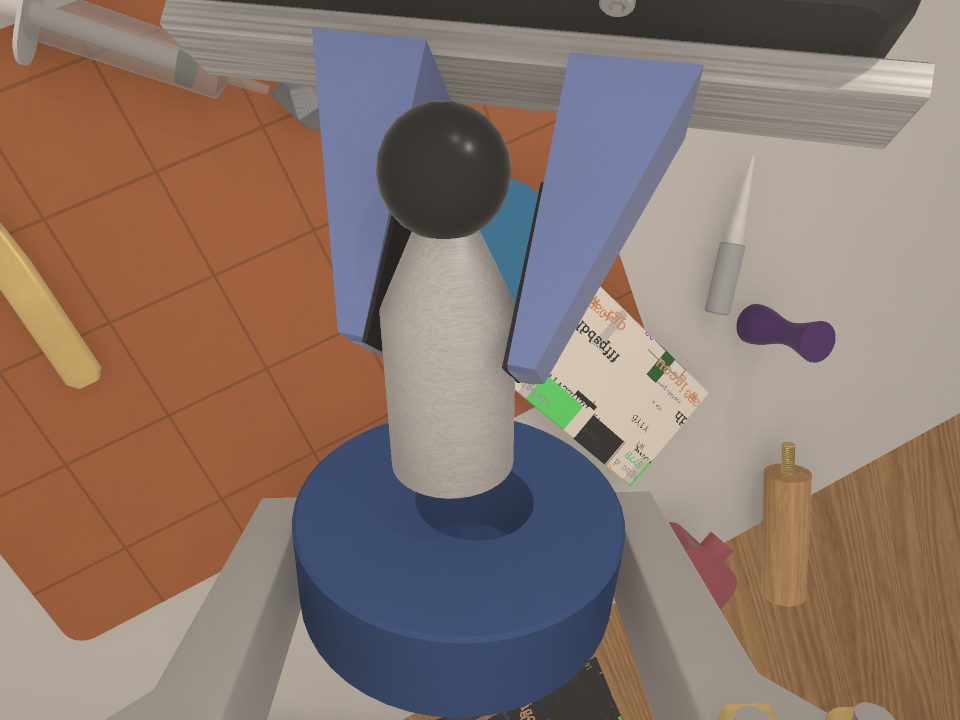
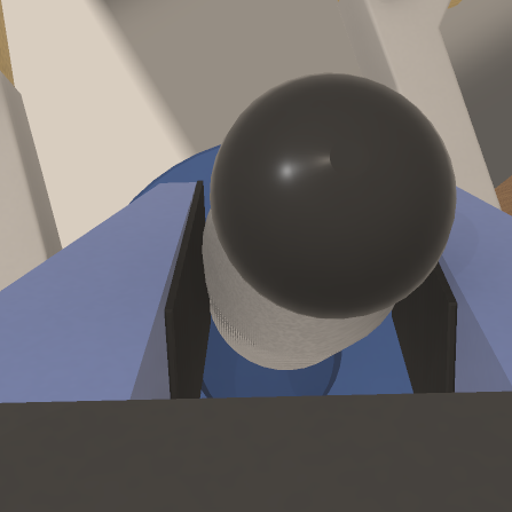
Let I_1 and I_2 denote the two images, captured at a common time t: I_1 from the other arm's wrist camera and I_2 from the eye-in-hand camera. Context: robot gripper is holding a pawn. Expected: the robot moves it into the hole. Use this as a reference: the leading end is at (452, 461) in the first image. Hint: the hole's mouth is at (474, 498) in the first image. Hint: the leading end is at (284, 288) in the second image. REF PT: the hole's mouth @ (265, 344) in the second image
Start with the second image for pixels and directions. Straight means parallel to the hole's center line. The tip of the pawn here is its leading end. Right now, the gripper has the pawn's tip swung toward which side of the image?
Left
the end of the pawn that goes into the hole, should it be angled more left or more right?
right
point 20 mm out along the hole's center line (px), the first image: (479, 409)
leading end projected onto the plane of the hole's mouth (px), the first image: (450, 515)
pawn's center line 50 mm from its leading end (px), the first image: (443, 169)
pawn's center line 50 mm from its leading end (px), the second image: (332, 192)
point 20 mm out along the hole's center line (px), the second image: (264, 330)
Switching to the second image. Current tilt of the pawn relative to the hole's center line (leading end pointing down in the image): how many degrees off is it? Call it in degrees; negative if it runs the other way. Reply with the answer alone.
-0.1
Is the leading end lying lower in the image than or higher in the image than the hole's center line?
higher
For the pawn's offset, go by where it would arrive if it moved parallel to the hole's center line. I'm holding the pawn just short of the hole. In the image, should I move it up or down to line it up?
down
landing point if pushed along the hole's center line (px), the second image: (283, 301)
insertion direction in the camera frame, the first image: [-0.05, 0.87, 0.48]
